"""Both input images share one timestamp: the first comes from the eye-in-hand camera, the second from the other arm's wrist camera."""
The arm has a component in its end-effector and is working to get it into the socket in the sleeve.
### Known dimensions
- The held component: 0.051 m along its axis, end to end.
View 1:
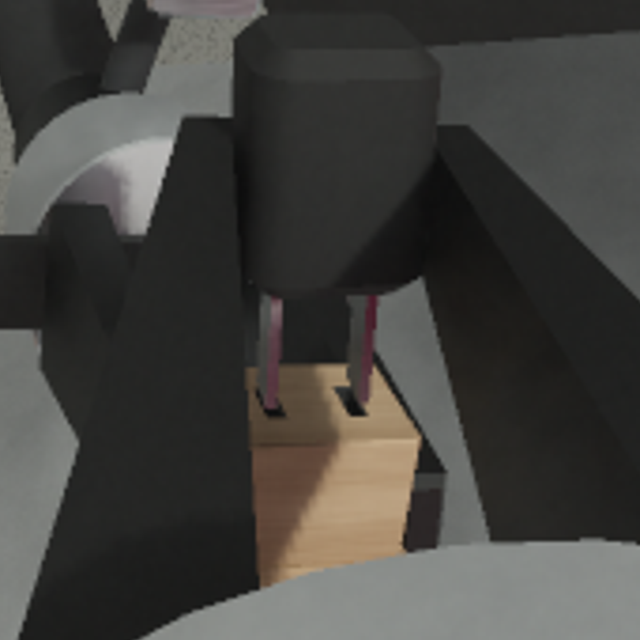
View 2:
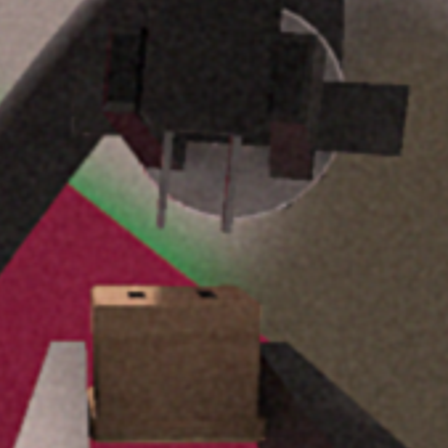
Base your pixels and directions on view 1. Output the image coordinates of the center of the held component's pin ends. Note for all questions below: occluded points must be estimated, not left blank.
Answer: [312, 394]
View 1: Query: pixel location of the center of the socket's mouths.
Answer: [310, 401]
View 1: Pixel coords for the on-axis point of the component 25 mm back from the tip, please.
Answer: [323, 225]
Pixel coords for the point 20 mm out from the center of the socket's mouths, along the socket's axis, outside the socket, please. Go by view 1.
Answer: [329, 279]
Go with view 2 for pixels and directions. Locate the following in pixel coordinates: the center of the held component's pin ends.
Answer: [192, 230]
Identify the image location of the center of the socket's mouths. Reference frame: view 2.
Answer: [171, 294]
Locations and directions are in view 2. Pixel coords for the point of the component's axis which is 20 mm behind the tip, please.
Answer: [202, 126]
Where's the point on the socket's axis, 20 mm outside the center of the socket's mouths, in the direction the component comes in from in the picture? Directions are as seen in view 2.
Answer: [172, 183]
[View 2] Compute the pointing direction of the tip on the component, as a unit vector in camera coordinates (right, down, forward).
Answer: [-0.08, 0.99, 0.13]
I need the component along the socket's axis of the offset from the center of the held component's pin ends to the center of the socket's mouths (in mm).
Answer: 10.3 mm
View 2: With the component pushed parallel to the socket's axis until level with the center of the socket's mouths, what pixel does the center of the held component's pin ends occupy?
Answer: [192, 282]
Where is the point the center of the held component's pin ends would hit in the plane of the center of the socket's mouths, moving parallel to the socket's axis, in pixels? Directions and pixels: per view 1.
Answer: [301, 460]
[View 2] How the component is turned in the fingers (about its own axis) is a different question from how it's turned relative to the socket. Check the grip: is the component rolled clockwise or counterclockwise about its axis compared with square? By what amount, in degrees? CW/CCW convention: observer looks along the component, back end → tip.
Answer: Counterclockwise, 9°
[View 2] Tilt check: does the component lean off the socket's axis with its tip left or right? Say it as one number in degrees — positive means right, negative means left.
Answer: -5
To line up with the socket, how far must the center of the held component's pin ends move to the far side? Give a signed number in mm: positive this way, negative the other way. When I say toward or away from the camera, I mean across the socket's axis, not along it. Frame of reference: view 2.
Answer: -14.4
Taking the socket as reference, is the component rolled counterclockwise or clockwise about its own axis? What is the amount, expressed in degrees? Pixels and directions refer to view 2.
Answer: Clockwise, 4°
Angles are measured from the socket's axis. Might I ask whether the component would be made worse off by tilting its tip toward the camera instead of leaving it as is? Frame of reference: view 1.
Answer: No
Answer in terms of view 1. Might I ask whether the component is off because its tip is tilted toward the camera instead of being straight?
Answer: No
